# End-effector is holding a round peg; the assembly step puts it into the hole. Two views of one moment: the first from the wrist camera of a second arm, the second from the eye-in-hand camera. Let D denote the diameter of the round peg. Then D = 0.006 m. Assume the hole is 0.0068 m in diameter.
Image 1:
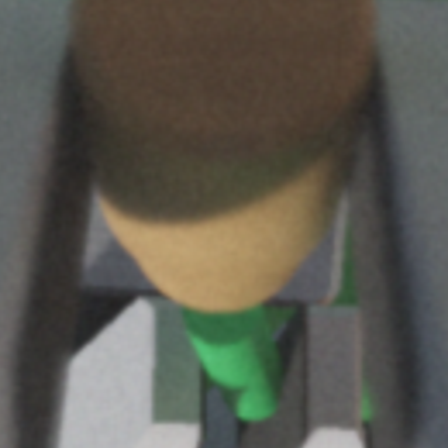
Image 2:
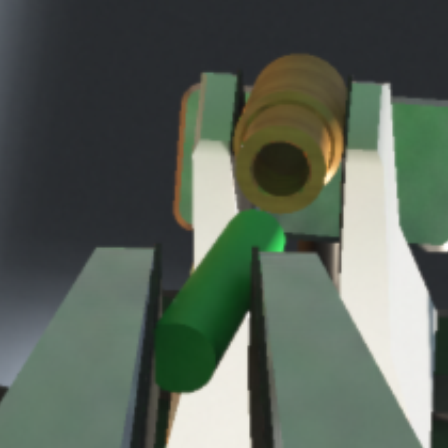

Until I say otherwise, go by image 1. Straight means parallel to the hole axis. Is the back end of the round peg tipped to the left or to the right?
right

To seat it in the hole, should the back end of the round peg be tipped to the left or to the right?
left

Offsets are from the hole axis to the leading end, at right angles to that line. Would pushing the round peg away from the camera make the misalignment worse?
Yes

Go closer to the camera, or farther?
Closer.
